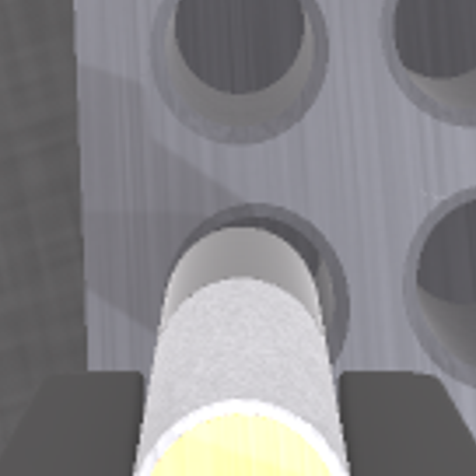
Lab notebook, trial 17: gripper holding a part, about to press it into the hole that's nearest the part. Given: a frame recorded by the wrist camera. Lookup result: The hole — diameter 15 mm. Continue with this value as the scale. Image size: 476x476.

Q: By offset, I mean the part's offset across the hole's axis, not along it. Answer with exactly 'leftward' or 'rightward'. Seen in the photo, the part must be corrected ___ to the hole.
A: rightward
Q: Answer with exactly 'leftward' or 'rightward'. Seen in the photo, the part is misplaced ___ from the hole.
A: leftward
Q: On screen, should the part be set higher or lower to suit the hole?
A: lower
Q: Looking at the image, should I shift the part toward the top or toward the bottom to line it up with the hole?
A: Shift it toward the bottom of the image.
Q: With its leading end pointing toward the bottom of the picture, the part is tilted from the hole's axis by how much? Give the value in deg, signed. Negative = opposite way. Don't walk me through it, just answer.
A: 0
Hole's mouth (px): (256, 306)
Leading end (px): (241, 311)
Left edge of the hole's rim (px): (178, 306)
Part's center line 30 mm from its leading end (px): (241, 422)
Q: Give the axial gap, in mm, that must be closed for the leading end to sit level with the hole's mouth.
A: Can't tell exactly when looking along the axis: about 0 to 10 mm. A look from the side would settle it.
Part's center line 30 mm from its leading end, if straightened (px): (241, 422)
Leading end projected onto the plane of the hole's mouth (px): (241, 294)
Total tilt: 0 deg
